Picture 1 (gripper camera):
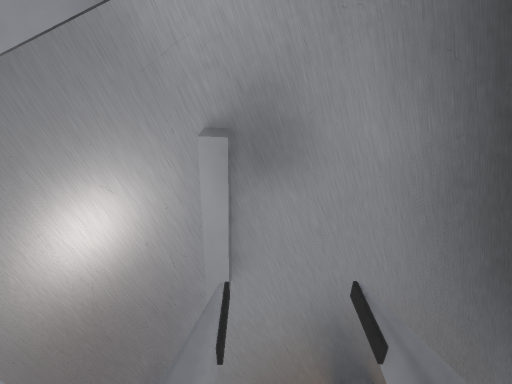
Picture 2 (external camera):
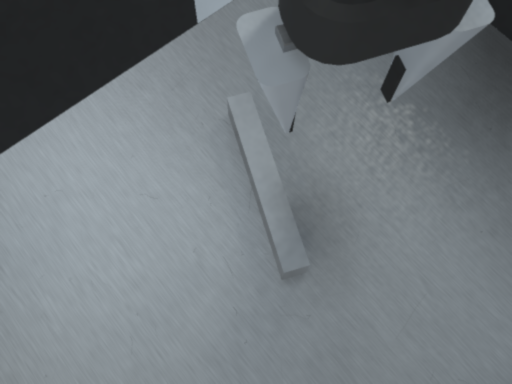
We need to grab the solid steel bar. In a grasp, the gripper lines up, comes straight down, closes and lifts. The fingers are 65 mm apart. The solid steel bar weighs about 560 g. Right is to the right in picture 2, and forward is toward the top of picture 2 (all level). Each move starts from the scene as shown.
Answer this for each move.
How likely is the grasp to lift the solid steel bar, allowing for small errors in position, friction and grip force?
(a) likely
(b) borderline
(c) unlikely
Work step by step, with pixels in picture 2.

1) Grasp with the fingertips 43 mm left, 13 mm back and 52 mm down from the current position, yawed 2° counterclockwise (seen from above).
Open fingertips: (225, 176) and (308, 147)
Their height above the table: 35 mm
Way in: clear.
Between the pads: nothing. They close 9 mm short of it.
Answer: c

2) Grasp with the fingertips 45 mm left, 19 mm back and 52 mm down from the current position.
Open fingertips: (221, 182) and (306, 155)
Their height above the table: 35 mm
Way in: clear.
Between the pads: nothing. They close 9 mm short of it.
Answer: c

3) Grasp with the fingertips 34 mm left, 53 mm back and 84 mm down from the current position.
Open fingertips: (238, 240) and (318, 213)
Their height above the table: 3 mm
Way in: clear.
The fingers overlap it by 23 mm from their tips.
Width at the pads: 19 mm
Once gripped, the pads press on it head-on.
Weight: about 560 g
Center of mass: (265, 182), 33 mm horizontally from the middle of where it's gripped
The pads can hold that.
Answer: a

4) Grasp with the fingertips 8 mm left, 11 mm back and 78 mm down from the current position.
Open fingertips: (271, 185) and (349, 160)
Their height above the table: 9 mm
Way in: a finger hits the solid steel bar at (272, 184).
Answer: c

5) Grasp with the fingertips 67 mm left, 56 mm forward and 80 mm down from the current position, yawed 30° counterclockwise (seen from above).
Open fingertips: (210, 124) and (262, 73)
Their height above the table: 7 mm
Way in: clear.
The fingers overlap it by 19 mm from their tips.
They only catch its edge, so the first finger pushes it aside.
Answer: c

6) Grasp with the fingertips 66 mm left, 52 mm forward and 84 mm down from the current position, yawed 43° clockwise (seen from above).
Open fingertips: (202, 90) and (273, 119)
Their height above the table: 3 mm
Way in: clear.
The fingers overlap it by 23 mm from their tips.
They meet a corner or a slope.
That's too steep for friction to hold.
Answer: c
